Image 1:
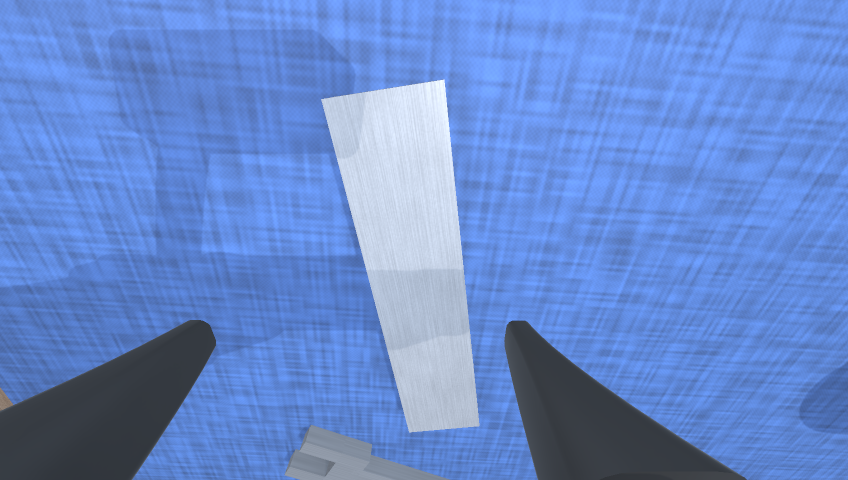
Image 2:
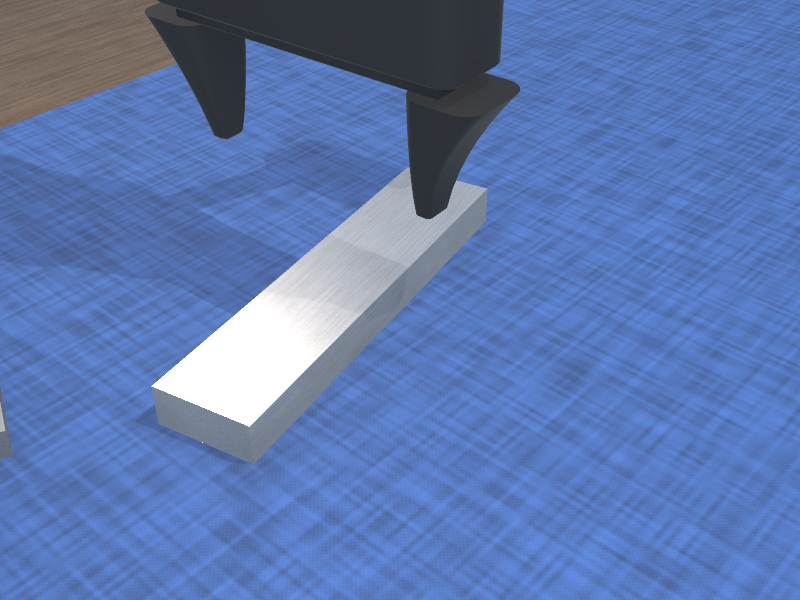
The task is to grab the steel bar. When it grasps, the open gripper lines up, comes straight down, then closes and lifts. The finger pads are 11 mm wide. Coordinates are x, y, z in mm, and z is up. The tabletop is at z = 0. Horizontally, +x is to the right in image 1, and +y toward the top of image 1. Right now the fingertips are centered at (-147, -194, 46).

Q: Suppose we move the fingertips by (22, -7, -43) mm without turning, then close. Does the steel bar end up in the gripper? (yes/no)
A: yes
